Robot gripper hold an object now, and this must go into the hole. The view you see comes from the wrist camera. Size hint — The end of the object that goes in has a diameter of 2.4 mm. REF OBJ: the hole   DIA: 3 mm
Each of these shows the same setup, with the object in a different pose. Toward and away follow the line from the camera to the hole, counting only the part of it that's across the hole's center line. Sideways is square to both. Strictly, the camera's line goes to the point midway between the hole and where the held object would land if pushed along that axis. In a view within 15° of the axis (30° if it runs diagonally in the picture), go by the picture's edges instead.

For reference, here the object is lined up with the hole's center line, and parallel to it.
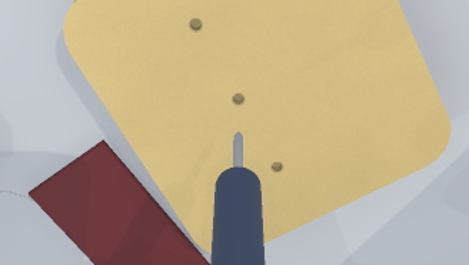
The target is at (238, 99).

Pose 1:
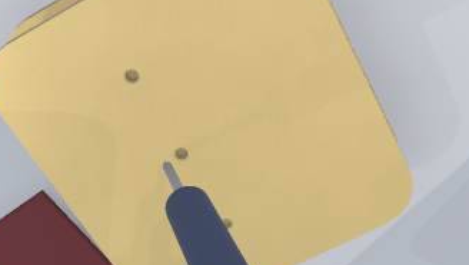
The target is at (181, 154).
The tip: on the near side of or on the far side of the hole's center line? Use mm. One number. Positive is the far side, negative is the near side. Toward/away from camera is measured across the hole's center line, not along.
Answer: 1.9

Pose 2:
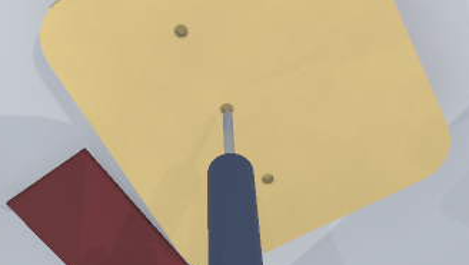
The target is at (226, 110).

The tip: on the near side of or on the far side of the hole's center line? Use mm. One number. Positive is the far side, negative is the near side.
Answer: -4.2

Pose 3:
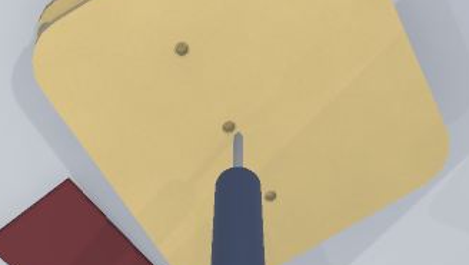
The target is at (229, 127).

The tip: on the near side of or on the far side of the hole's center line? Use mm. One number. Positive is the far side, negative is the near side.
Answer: 1.2

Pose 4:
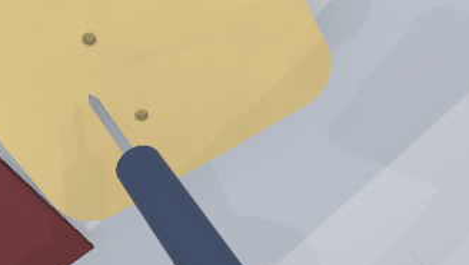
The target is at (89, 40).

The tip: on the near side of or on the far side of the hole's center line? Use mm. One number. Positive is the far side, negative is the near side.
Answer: 9.2

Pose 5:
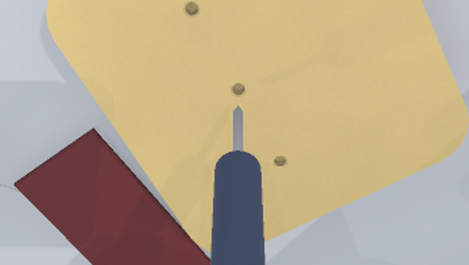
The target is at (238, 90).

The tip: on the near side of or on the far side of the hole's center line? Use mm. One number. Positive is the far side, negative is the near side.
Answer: 1.0
